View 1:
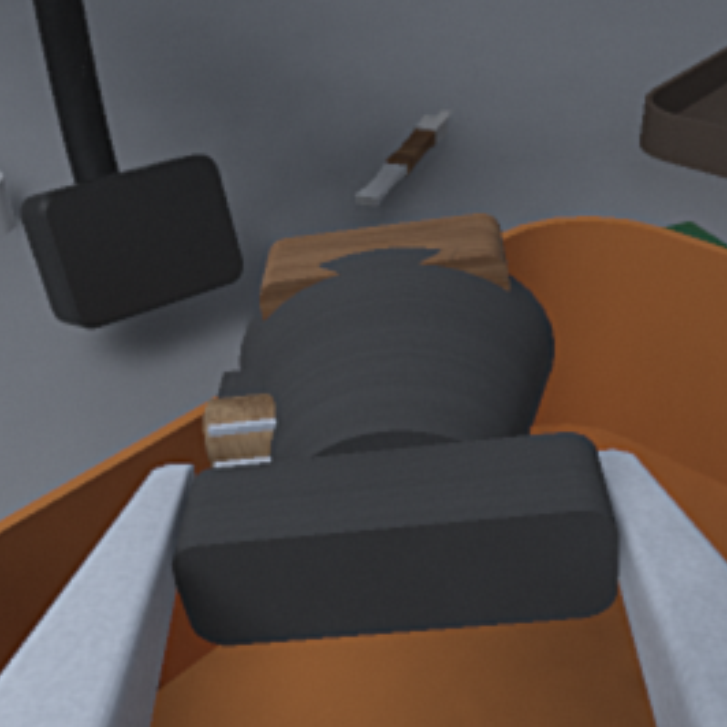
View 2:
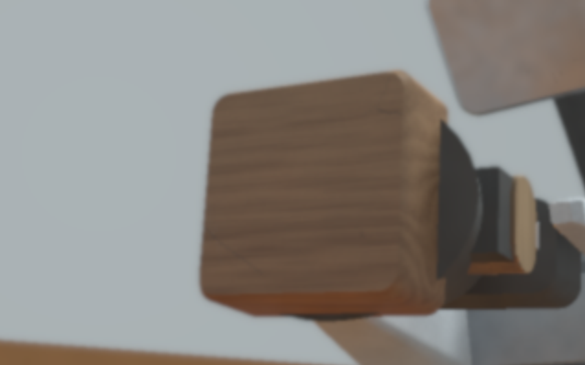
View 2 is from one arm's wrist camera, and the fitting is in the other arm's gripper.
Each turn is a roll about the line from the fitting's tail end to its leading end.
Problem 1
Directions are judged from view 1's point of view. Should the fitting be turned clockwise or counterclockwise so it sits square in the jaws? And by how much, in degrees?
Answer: Clockwise, 6 deg
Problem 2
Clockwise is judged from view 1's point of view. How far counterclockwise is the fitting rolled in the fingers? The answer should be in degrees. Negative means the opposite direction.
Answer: 6
